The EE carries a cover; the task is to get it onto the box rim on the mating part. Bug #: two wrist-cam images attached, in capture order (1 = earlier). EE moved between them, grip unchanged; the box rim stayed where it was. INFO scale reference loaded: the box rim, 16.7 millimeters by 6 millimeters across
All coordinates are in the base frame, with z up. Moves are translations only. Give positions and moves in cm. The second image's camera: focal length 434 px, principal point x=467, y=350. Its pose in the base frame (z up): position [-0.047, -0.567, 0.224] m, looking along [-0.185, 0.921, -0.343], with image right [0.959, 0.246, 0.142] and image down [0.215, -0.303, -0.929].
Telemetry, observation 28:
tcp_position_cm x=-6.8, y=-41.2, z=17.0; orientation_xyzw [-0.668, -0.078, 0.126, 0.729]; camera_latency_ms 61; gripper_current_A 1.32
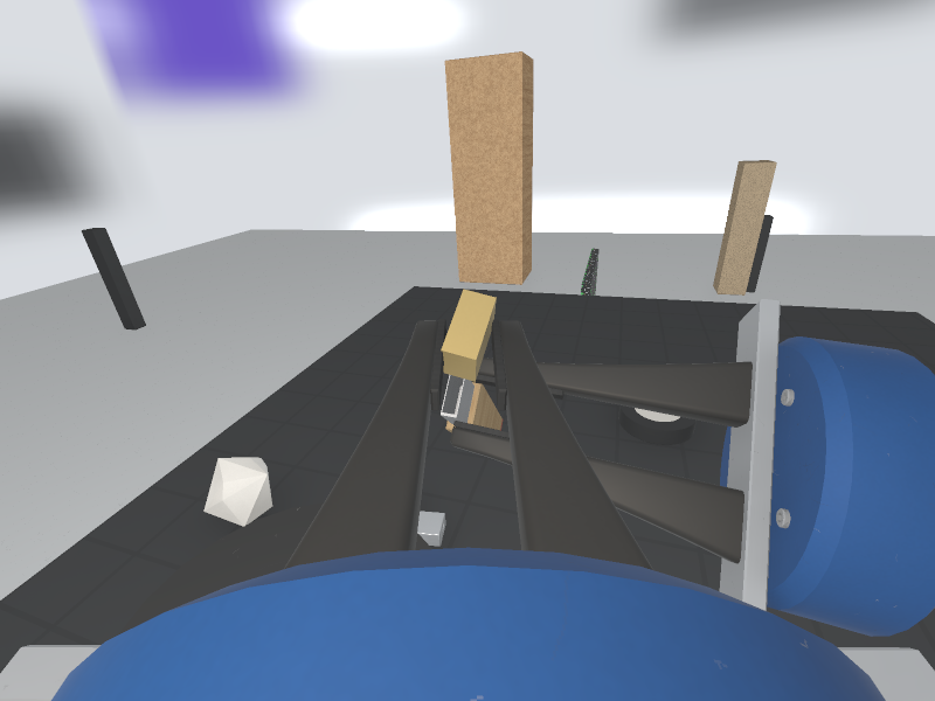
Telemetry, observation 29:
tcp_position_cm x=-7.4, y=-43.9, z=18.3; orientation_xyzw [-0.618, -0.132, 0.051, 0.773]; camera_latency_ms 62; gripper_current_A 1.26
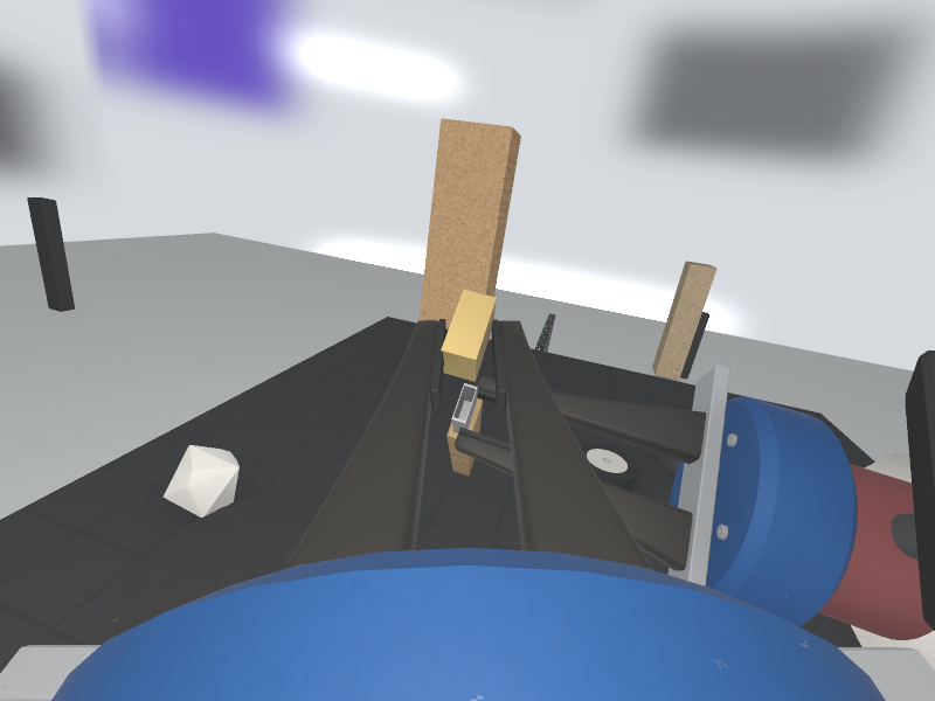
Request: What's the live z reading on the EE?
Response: 18.3
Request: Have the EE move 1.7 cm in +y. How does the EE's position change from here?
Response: x=0.0, y=1.7, z=0.0
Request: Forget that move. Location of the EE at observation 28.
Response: x=-6.8, y=-41.2, z=17.0
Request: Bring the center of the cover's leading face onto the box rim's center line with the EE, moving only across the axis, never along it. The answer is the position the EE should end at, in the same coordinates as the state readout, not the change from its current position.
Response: x=-7.6, y=-44.0, z=18.2
